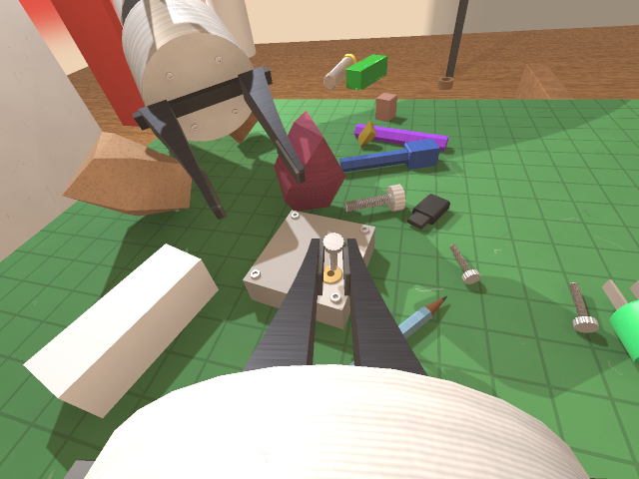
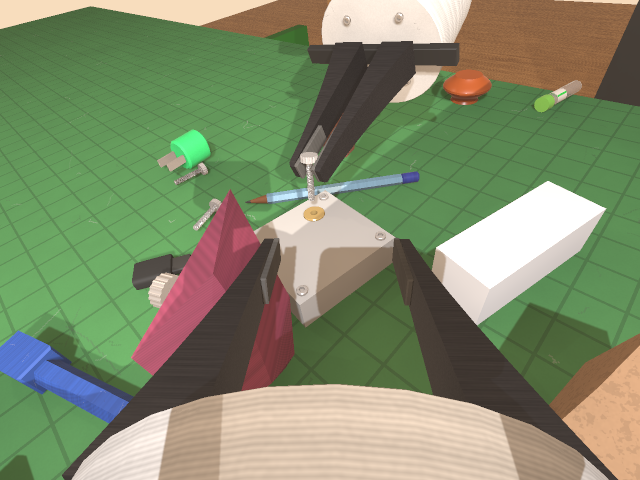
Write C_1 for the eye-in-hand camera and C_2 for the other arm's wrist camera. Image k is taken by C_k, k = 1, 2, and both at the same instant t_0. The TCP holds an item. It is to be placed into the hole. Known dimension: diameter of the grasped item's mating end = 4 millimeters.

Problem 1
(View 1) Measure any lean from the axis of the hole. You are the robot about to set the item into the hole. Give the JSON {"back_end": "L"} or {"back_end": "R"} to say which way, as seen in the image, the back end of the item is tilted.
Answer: {"back_end": "R"}

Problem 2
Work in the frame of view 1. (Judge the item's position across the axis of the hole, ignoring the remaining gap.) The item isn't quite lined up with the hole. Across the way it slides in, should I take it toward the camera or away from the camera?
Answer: away

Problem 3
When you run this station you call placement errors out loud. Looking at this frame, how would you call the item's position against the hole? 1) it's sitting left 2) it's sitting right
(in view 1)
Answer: 2

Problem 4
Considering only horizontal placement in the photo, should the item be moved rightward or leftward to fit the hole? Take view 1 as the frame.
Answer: It should be moved leftward.

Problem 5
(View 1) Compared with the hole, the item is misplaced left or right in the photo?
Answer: Right

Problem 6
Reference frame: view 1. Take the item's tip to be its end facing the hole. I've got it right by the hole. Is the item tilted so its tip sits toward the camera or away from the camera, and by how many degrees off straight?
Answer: Tip away from the camera, 13°

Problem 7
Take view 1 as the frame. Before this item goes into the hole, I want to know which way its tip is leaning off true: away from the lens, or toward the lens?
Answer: Away from the lens

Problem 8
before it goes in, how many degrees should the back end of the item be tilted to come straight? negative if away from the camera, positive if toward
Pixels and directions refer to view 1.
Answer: -13°
